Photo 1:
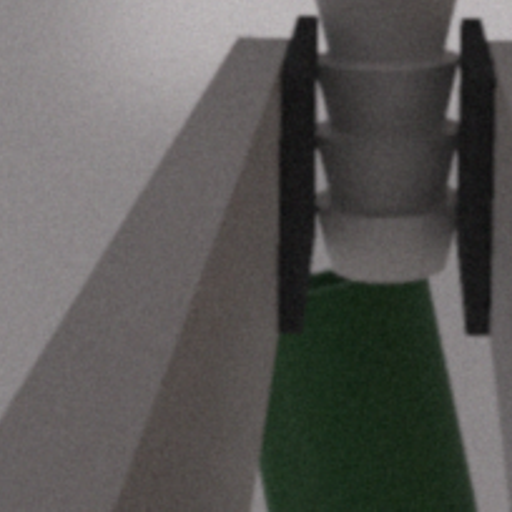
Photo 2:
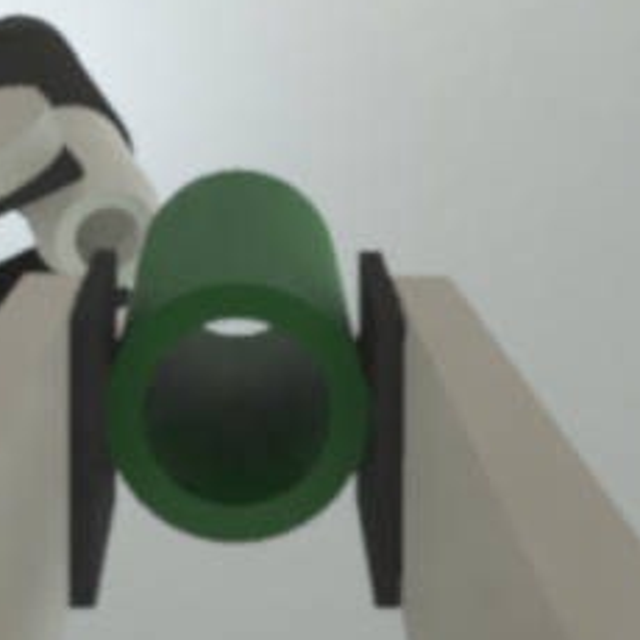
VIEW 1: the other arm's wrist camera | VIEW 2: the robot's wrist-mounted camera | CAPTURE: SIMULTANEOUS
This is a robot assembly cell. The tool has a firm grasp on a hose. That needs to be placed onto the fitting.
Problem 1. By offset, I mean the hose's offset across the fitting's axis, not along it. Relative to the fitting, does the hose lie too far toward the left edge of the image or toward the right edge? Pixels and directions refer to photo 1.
It lies too far toward the left edge.
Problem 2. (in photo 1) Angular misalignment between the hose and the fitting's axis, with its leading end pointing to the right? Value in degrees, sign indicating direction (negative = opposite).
-11
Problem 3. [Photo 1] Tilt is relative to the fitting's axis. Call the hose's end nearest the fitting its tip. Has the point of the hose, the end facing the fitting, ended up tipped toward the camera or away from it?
Away from it
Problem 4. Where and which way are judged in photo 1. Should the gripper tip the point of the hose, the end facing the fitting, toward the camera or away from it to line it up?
Toward the camera
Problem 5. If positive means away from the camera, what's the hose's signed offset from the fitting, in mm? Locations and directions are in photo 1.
+10.8 mm
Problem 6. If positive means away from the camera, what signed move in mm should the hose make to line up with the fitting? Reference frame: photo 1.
-10.8 mm
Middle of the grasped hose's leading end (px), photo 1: (326, 278)
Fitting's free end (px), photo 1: (388, 264)
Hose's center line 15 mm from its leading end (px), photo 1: (358, 439)
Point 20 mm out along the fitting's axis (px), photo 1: (390, 486)
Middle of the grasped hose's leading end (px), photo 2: (237, 265)
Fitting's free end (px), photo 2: (107, 239)
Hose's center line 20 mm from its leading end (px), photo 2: (237, 320)
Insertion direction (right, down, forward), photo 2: [-0.27, -0.17, 0.95]
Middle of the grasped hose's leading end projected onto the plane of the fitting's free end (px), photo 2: (226, 249)
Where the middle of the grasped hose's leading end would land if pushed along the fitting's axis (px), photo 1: (325, 230)
